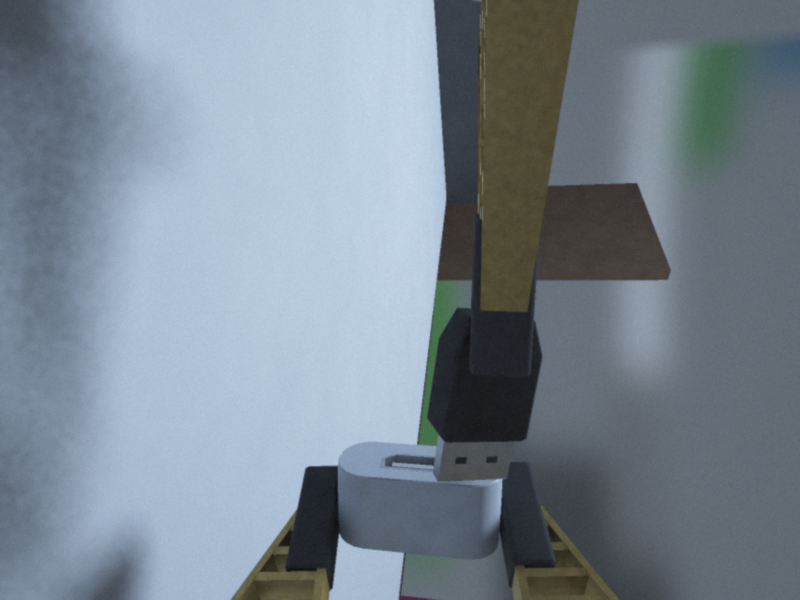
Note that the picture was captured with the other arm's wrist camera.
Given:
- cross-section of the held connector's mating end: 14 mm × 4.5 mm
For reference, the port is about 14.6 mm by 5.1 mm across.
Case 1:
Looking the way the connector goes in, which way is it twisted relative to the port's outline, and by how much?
Counterclockwise, 24°
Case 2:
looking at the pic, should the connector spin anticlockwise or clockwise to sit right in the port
clockwise
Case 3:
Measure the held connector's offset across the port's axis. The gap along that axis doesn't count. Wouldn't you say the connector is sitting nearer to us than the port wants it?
Yes
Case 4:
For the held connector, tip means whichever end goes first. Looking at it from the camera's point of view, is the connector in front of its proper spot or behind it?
front
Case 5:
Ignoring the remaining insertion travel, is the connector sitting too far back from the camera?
No.
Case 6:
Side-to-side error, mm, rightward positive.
9.6 mm
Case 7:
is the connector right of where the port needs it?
yes
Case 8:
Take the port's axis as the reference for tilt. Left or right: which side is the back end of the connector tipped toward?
Right
